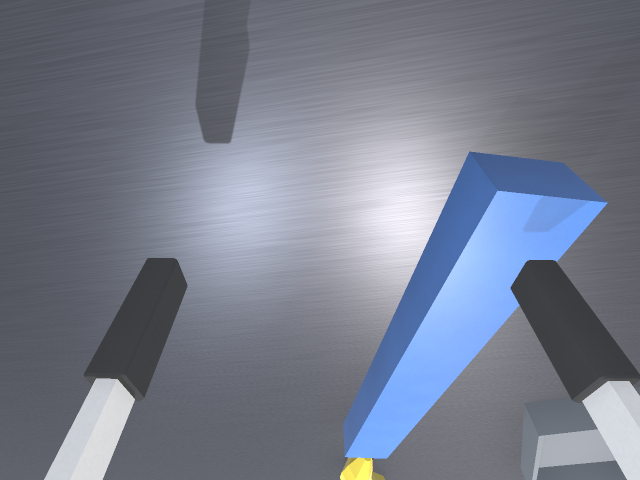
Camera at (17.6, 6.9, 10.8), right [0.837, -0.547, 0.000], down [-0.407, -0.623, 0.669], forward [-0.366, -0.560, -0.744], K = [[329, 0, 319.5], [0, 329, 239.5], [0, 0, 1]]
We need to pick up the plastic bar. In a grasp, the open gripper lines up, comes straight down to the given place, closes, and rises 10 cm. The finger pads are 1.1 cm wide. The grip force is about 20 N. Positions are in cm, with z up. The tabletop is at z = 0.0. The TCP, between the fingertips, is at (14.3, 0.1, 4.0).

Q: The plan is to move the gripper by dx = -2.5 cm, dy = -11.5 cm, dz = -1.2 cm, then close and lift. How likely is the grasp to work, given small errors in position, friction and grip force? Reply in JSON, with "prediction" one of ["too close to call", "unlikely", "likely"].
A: {"prediction": "unlikely"}
